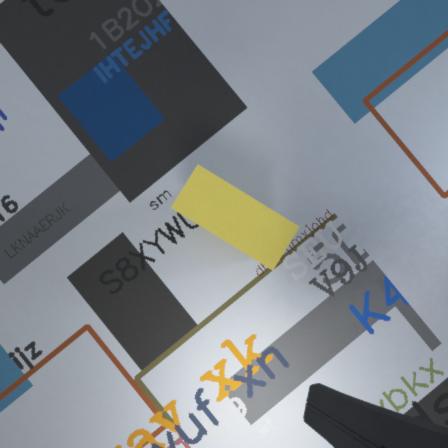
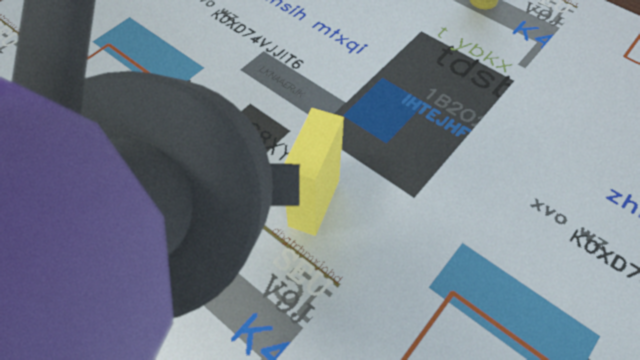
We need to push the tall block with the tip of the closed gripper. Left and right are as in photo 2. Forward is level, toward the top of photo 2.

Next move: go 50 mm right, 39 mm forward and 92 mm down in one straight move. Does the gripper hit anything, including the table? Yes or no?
Yes
